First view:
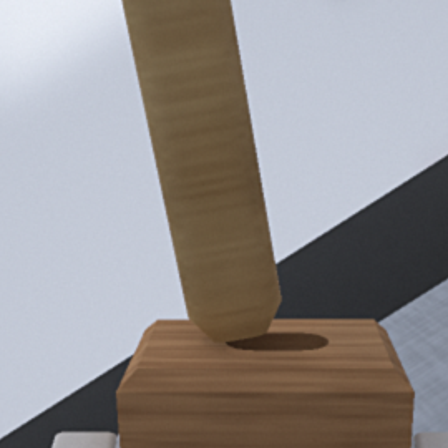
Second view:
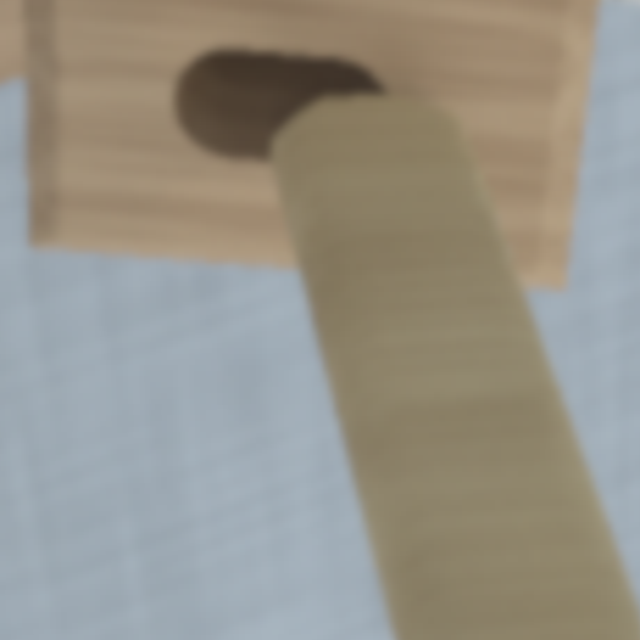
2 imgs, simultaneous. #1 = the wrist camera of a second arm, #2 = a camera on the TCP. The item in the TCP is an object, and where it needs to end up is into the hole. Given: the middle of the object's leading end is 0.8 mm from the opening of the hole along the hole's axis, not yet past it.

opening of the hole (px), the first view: [277, 341]
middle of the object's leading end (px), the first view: [239, 335]
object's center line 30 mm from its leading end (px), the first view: [197, 112]
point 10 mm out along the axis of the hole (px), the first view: [277, 270]
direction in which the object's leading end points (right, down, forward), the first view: [0.17, 0.93, 0.33]
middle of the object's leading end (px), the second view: [361, 124]
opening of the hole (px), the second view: [283, 108]
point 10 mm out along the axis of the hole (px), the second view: [277, 181]
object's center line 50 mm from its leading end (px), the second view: [503, 580]
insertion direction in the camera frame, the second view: [-0.08, -0.64, 0.77]
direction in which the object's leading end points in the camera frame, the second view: [-0.24, -0.65, 0.72]
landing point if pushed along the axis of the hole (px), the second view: [362, 118]
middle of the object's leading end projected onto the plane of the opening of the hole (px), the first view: [239, 340]
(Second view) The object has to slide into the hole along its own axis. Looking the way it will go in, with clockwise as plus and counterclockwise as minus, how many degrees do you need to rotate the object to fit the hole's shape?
+4°
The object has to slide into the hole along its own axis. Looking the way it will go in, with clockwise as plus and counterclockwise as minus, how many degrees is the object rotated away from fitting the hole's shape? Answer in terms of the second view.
-4°
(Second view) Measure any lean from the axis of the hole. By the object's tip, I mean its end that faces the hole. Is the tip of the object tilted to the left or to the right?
The tip is tilted to the left.
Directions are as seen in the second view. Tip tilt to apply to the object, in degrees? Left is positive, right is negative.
-10°
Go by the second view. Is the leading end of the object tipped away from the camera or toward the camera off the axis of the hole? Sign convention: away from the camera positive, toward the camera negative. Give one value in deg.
-1
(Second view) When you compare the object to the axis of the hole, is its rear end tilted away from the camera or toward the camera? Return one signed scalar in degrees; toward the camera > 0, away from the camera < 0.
-1
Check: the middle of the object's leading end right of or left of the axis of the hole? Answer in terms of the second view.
right
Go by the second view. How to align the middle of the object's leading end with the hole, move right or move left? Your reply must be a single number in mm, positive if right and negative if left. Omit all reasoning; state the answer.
-5.2
